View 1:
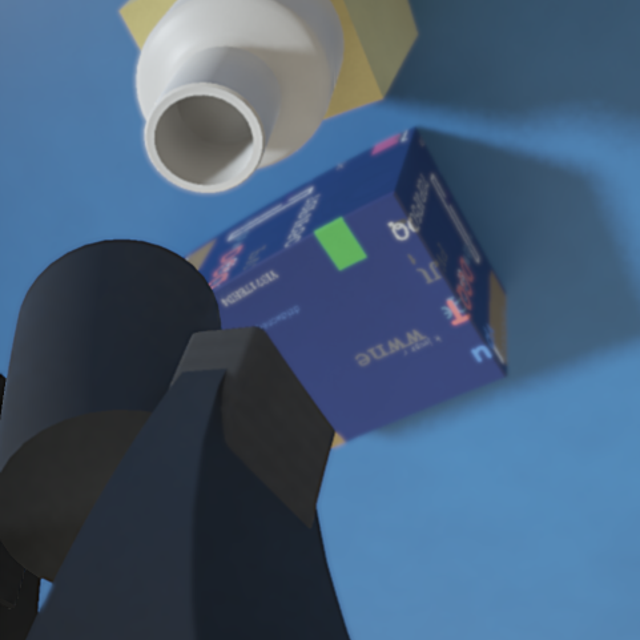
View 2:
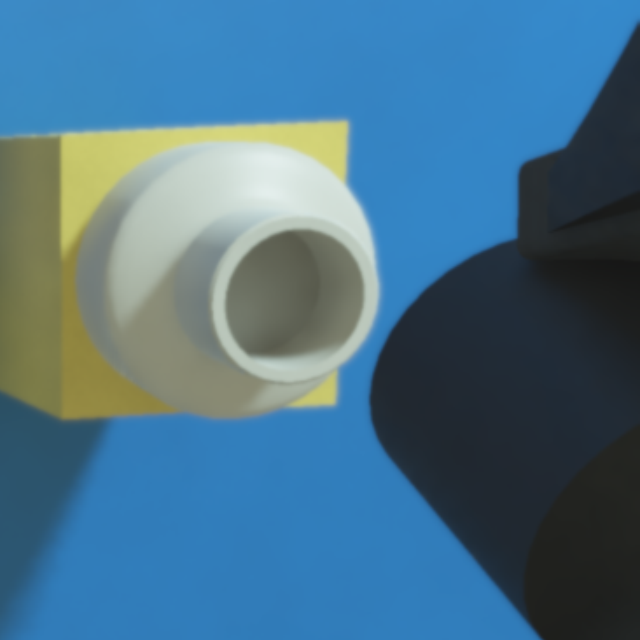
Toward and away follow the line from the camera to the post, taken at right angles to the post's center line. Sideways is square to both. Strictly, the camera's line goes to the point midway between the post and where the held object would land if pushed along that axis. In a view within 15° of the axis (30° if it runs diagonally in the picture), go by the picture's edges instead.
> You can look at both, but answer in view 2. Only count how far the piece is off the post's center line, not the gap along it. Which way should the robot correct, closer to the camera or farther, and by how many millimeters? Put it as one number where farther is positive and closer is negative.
-2.1 mm
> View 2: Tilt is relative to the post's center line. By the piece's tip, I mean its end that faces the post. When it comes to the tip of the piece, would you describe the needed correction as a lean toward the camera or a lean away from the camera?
Away
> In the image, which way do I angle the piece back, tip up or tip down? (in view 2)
Tip down
